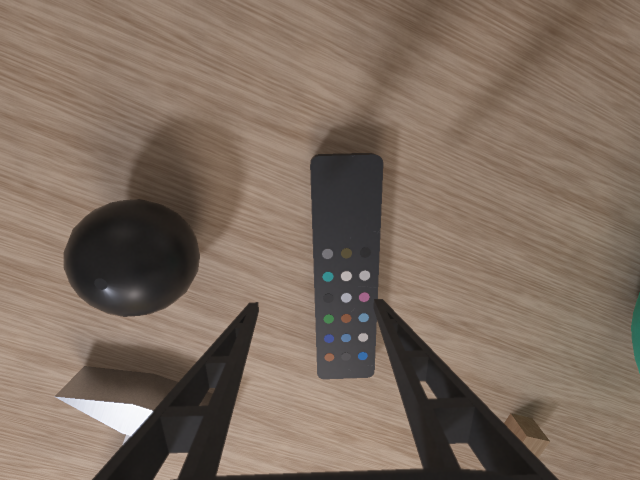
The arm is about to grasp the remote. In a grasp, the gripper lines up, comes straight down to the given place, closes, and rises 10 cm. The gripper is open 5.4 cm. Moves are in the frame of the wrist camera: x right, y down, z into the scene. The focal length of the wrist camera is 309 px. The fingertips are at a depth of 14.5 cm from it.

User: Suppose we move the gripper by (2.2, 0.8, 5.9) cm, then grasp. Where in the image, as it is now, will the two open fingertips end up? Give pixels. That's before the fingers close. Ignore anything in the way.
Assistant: (309, 300) and (390, 297)

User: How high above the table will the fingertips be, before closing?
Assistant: 2.0 cm

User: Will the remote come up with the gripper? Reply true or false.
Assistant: false

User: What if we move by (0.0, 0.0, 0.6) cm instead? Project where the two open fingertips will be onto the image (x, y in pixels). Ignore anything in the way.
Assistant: (261, 304) and (371, 301)
